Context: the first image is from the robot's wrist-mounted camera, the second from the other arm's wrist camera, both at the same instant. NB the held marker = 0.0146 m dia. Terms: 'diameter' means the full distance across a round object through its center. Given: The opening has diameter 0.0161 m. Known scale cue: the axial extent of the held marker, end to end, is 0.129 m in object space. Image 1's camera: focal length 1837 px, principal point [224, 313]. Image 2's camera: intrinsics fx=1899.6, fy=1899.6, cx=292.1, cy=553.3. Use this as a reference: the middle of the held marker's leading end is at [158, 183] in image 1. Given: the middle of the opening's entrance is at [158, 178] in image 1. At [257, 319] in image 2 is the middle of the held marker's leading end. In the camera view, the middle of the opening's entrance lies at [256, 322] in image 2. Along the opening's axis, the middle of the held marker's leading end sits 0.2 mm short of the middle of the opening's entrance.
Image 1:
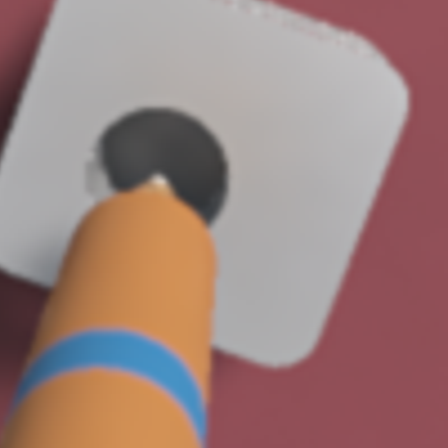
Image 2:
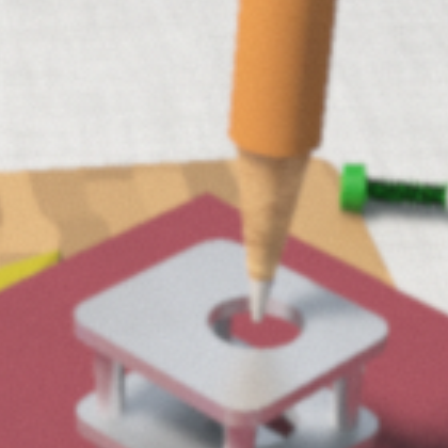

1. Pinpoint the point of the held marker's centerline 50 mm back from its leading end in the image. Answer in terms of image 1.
[128, 327]

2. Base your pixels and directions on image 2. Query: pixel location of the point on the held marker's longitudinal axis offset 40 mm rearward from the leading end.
[280, 82]

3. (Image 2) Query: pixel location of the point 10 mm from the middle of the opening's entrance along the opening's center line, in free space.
[258, 268]

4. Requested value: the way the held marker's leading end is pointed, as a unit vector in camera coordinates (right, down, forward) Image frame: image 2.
[-0.10, 0.83, 0.55]

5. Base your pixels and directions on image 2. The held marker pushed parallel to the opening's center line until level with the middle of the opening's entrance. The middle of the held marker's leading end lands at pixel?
[257, 320]

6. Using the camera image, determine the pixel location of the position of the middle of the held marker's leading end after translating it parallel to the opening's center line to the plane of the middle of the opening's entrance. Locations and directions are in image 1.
[158, 182]

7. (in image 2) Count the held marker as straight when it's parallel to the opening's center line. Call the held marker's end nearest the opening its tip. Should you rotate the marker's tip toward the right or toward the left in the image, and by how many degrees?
Toward the right, 2°

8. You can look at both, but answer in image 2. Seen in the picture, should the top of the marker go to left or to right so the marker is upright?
left

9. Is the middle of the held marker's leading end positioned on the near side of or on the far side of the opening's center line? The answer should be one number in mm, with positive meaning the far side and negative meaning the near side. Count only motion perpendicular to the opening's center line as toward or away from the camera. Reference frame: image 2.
0.5

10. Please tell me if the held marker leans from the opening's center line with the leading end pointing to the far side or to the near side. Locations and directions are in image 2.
near side

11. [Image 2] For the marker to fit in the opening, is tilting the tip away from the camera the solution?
Yes
